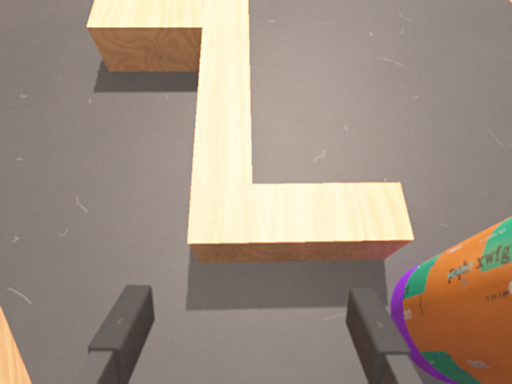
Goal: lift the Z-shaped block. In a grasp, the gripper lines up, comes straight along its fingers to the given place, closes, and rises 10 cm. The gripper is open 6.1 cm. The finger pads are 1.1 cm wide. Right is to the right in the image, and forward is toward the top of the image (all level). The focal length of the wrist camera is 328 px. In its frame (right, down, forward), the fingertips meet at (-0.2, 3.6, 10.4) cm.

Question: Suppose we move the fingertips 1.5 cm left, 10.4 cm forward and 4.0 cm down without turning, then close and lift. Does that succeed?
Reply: Yes.
